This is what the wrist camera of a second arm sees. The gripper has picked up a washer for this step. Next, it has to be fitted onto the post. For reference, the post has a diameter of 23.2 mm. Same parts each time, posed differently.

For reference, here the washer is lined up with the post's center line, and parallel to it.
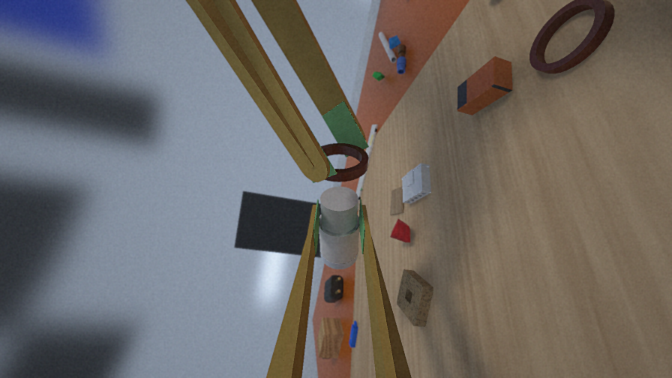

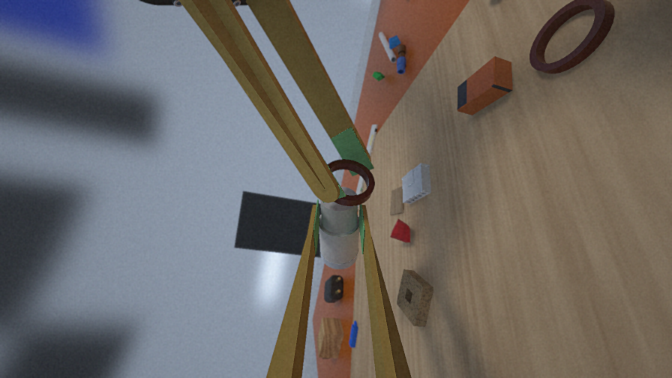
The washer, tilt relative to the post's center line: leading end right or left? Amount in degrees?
Left, 9.9 deg
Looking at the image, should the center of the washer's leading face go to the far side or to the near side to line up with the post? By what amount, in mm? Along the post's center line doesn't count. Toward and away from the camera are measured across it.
Near side, 2.5 mm
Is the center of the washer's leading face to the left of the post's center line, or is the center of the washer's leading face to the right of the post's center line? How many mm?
Right, 4.4 mm
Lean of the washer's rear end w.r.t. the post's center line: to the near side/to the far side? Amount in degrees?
Near side, 13.3 deg
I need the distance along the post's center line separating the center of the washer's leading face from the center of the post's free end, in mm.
8.3 mm

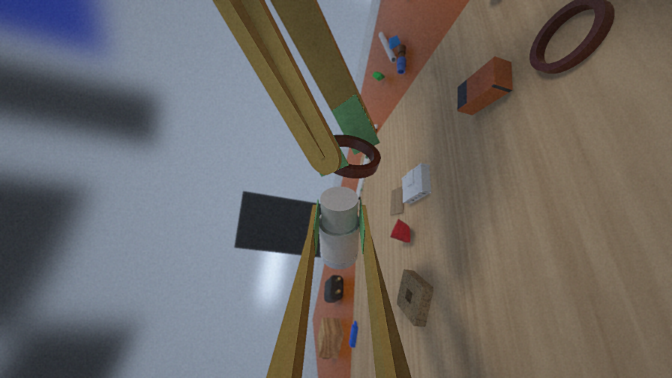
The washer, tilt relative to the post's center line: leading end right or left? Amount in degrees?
Left, 11.1 deg
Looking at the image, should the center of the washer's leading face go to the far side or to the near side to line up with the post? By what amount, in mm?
Far side, 3.6 mm
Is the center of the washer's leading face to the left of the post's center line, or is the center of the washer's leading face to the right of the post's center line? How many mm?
Right, 5.0 mm
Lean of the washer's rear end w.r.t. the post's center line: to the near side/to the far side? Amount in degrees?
Near side, 3.3 deg
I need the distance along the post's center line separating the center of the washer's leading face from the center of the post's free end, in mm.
29.1 mm
